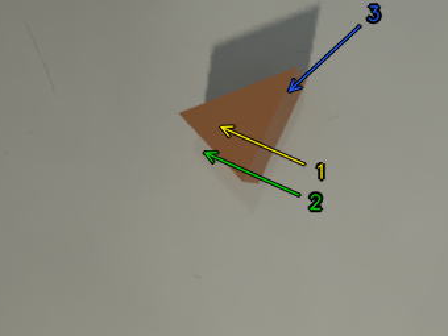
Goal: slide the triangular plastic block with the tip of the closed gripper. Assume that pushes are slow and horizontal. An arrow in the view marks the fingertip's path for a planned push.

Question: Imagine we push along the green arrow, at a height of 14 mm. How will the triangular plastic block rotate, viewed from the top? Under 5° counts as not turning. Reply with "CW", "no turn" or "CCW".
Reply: CW
